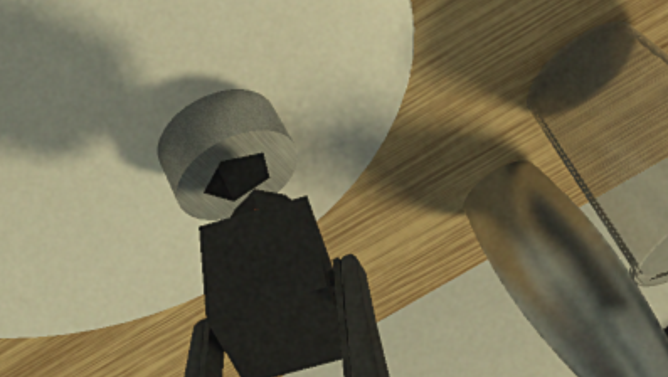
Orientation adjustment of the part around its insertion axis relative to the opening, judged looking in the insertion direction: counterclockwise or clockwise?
counterclockwise
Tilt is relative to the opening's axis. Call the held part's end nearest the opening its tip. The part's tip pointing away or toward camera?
away
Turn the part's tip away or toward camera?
toward
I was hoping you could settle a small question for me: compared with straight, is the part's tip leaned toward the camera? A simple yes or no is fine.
No
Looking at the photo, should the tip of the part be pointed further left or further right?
It should be pointed further left.
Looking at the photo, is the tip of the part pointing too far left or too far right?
It's pointing too far right.
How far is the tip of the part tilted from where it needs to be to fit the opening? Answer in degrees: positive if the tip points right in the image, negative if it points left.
+13°
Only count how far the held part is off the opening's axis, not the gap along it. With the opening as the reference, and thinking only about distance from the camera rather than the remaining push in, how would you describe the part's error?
Further from the camera than the target
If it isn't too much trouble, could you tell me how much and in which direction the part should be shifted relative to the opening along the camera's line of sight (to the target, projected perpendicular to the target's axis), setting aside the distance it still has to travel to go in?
1 mm toward the camera
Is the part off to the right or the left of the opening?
It's off to the right.
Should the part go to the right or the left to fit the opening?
It should go to the left.
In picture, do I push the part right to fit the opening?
No
